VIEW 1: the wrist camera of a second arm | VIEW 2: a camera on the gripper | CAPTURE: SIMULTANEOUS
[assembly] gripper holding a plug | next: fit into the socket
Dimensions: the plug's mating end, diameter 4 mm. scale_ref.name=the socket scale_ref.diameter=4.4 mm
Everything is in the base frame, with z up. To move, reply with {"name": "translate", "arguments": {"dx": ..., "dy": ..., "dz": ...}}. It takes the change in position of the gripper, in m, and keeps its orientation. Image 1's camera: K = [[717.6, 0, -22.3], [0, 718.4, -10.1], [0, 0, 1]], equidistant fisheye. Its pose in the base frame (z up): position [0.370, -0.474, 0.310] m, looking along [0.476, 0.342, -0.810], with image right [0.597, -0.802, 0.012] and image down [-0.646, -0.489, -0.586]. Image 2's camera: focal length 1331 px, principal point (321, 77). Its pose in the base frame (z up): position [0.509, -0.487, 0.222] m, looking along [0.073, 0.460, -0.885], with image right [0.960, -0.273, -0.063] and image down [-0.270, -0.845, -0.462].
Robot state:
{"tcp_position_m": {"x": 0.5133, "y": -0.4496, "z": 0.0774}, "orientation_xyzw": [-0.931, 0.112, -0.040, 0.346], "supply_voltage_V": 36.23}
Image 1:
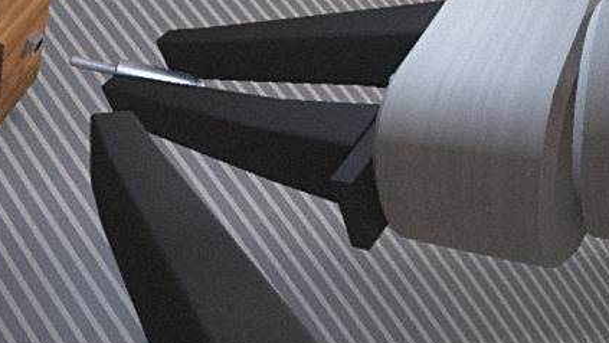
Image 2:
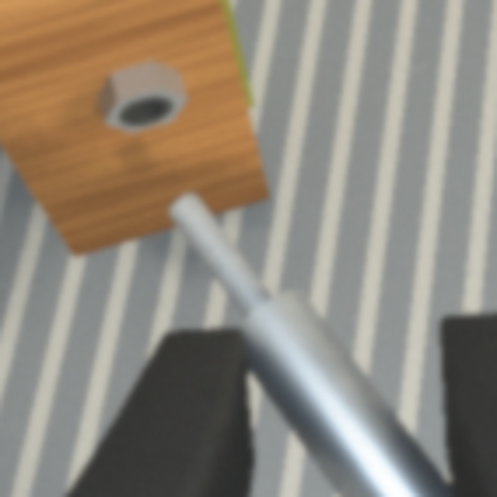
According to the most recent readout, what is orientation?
[-0.931, 0.112, -0.040, 0.346]
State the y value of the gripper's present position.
-0.4496 m
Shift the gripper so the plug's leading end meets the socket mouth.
{"name": "translate", "arguments": {"dx": -0.0014, "dy": 0.0133, "dz": -0.0008}}
